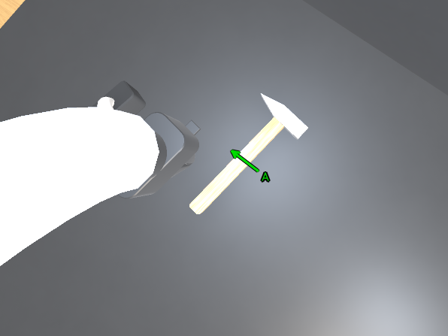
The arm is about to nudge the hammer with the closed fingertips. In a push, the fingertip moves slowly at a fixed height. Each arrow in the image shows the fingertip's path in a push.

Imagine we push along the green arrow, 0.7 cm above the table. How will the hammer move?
It slides, and turns clockwise by about 25° (seen from above).
